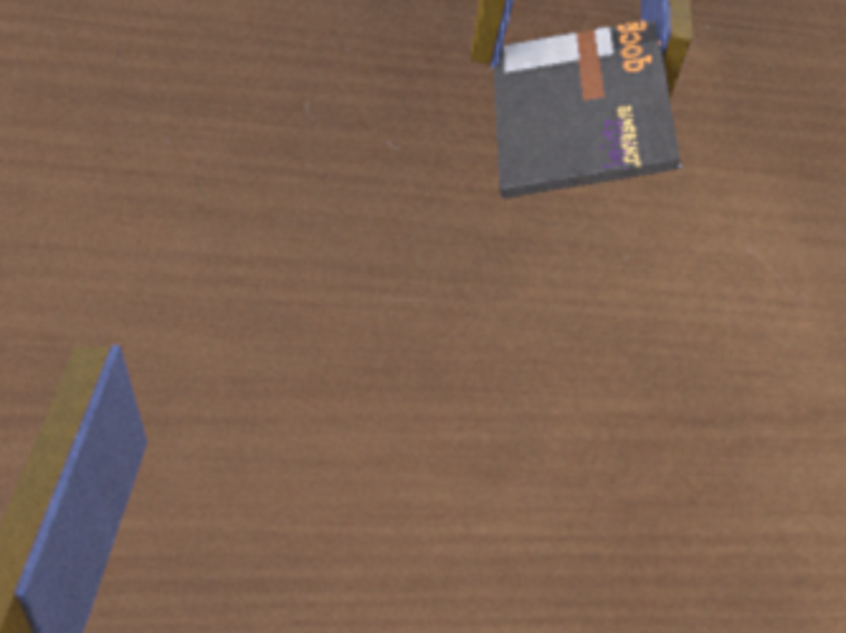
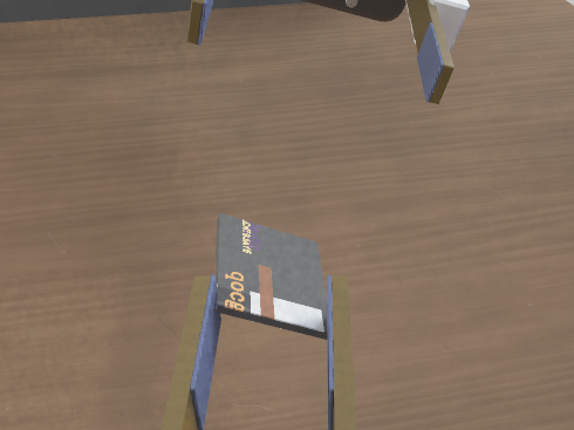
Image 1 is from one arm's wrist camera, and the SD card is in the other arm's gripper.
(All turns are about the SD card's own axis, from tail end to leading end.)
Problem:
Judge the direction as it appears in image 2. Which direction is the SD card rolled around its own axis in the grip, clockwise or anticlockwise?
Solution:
clockwise
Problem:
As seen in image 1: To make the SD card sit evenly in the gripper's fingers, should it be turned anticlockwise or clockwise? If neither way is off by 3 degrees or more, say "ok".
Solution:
clockwise
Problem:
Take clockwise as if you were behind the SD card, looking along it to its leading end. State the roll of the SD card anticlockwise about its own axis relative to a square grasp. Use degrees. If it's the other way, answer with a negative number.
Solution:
-23
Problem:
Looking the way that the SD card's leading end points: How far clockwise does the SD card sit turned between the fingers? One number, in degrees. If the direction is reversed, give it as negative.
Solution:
23
